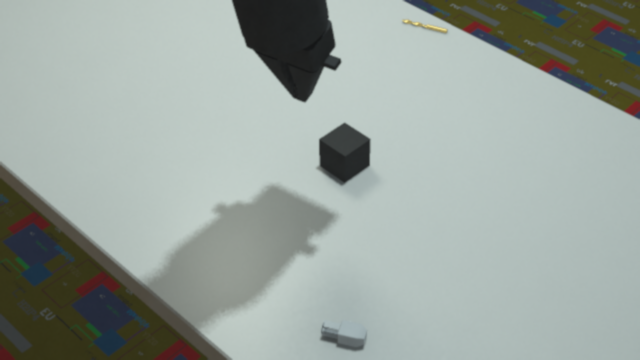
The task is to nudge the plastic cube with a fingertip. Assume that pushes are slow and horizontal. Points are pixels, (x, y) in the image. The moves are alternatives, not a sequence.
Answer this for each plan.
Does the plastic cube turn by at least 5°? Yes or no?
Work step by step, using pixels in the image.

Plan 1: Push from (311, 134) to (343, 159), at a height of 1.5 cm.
Center of mass: (344, 152)
Looking along the push, its line passes 0.5 cm right of the center of mass.
Pushing on the right turns it counterclockwise.
Answer: Yes

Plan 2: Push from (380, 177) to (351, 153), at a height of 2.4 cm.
Center of mass: (344, 152)
The line of the push goes through the center of mass.
That leaves almost no lever to turn it.
Answer: No
